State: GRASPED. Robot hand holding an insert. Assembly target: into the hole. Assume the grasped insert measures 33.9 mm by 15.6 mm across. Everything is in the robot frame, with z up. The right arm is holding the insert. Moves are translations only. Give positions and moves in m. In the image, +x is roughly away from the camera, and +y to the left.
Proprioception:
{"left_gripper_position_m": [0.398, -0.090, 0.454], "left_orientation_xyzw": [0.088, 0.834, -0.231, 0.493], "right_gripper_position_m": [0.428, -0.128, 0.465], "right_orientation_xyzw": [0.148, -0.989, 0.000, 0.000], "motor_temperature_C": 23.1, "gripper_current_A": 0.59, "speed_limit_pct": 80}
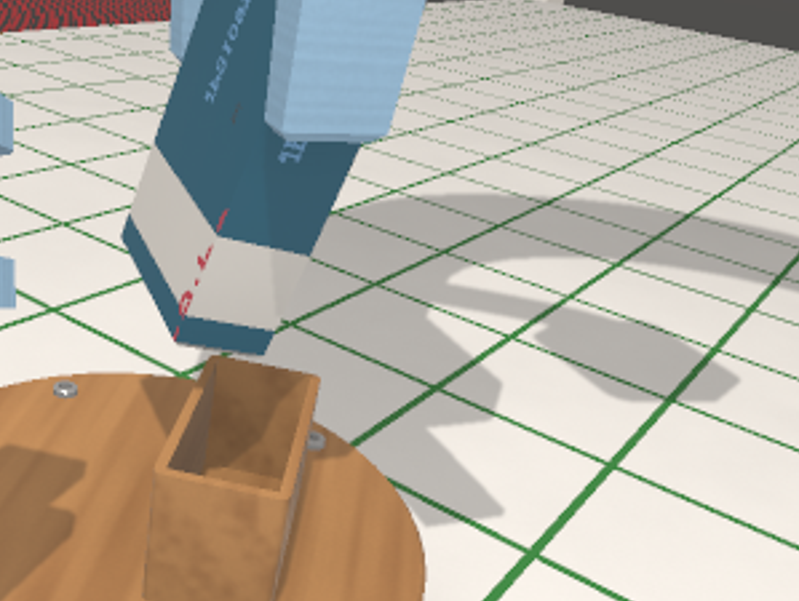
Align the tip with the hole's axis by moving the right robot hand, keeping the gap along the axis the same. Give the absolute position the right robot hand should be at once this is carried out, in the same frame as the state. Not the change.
[0.406, -0.138, 0.465]
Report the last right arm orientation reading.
[0.148, -0.989, 0.000, 0.000]
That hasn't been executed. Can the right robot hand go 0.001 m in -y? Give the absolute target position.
[0.428, -0.129, 0.465]
